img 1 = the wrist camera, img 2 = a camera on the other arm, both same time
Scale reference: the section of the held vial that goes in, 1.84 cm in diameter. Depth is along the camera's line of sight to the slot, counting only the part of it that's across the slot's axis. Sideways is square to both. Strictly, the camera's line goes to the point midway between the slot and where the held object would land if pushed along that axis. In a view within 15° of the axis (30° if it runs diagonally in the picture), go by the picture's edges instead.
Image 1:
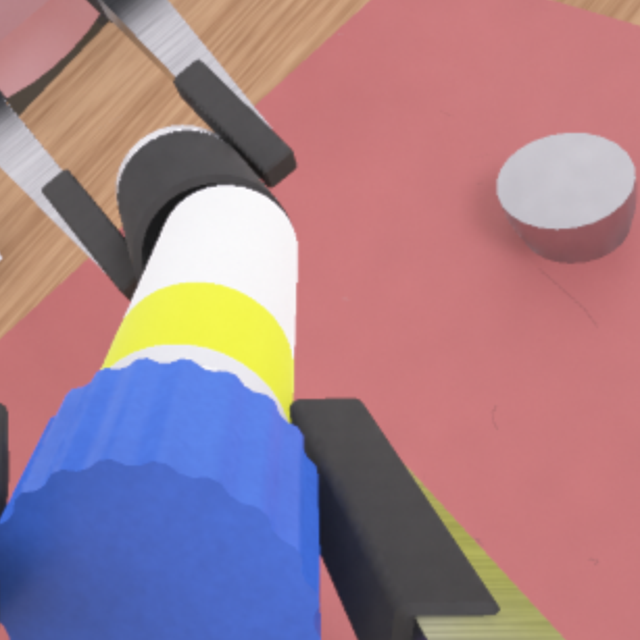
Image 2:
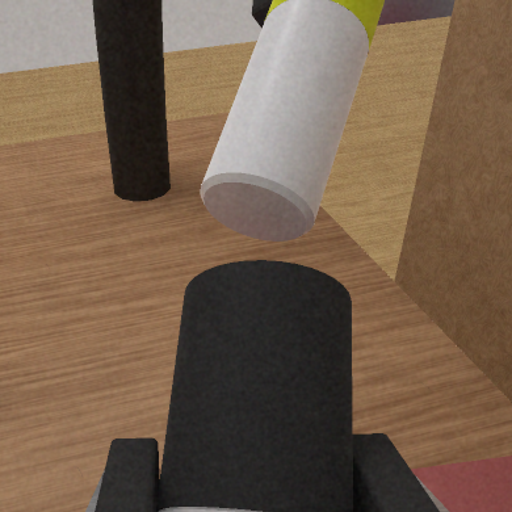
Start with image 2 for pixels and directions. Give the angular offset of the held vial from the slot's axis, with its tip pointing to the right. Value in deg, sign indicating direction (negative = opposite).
-13
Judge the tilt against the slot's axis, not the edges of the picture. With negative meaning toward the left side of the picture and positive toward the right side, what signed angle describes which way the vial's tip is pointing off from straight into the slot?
-13°
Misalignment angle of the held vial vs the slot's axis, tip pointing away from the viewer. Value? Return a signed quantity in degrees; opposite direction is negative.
7
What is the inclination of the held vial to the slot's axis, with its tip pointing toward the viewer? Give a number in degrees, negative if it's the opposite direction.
-7
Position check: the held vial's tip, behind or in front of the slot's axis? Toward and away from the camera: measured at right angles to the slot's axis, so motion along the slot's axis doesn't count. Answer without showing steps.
in front
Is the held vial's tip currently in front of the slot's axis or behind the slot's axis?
in front
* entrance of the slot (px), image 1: (213, 253)
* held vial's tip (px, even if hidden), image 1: (228, 247)
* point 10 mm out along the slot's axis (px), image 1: (225, 276)
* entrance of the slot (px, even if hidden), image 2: (266, 303)
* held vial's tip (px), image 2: (254, 213)
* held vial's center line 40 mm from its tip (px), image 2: (323, 17)
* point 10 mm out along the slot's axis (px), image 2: (269, 247)
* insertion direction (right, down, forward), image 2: [-0.12, 0.89, -0.43]
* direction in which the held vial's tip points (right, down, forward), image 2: [-0.33, 0.90, -0.28]
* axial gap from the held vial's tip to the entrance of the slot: 13.0 mm
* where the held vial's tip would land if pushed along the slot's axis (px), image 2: (248, 287)
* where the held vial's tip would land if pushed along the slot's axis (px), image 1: (212, 219)
